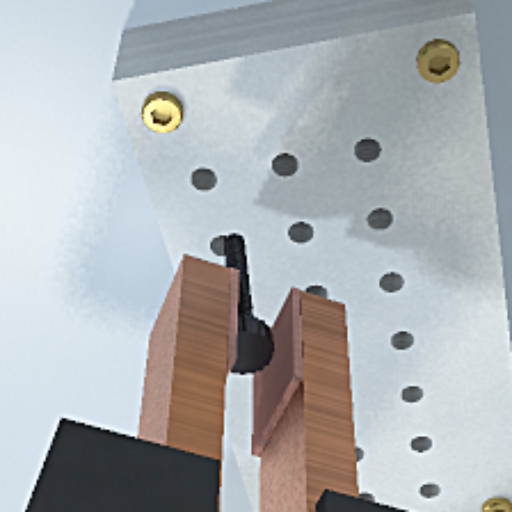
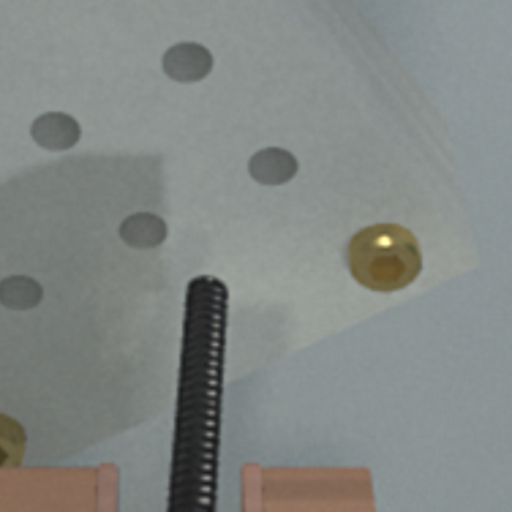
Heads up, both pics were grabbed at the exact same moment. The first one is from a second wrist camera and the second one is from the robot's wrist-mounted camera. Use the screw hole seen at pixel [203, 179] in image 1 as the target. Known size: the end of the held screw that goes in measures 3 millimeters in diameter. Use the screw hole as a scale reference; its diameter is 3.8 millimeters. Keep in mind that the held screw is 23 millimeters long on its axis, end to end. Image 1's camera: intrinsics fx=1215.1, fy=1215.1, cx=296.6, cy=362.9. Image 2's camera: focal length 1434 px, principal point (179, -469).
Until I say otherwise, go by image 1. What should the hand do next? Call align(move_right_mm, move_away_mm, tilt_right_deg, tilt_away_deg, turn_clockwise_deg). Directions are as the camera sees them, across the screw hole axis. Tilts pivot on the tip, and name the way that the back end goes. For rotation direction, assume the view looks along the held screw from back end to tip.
align(-4.7, -2.2, -5, 0, 0)
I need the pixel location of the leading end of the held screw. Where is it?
(234, 241)
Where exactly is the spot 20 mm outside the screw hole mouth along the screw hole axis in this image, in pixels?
(196, 263)
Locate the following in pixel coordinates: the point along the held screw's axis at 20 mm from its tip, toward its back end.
(243, 336)
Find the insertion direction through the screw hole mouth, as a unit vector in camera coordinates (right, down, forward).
[-0.01, -0.66, 0.75]
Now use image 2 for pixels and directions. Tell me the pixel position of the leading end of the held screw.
(207, 289)
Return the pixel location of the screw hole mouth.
(272, 166)
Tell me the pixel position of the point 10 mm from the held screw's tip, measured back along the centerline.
(197, 431)
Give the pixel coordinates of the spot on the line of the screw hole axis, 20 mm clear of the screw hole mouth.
(292, 415)
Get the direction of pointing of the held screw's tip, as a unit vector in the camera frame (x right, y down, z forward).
[0.08, -0.38, 0.92]
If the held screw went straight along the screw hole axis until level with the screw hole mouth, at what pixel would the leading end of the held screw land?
(204, 158)
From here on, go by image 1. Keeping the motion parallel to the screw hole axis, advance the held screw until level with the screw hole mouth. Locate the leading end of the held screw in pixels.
(236, 195)
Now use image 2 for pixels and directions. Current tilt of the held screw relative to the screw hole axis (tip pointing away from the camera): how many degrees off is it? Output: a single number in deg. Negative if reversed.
-1
